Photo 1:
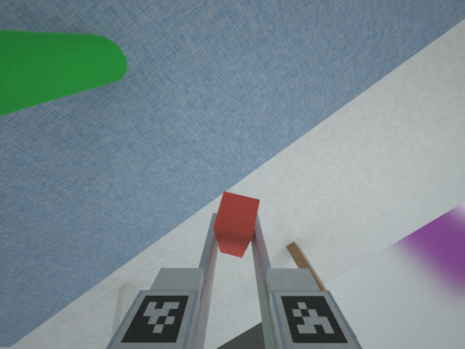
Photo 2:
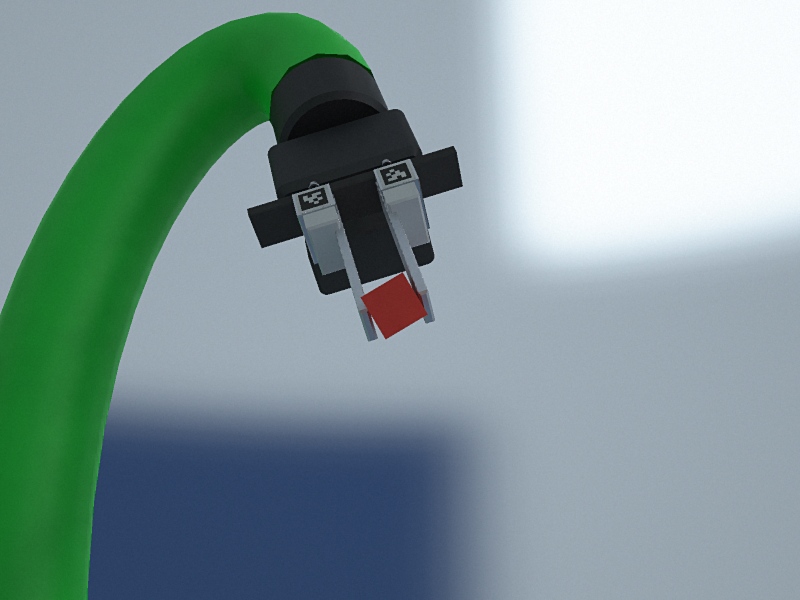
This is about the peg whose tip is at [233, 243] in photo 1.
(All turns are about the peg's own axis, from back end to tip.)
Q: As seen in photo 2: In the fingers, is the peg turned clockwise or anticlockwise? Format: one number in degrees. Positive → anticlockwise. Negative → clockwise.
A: 13.5

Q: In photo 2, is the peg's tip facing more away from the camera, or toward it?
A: toward
